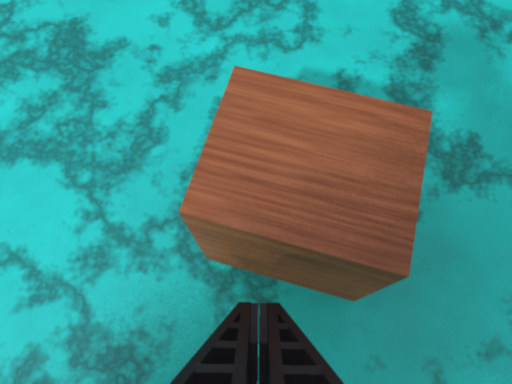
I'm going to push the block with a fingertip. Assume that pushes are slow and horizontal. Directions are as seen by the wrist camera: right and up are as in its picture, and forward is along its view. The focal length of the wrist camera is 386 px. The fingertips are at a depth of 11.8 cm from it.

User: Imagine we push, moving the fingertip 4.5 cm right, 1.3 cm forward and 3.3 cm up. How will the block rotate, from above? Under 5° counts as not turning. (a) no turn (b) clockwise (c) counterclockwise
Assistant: c
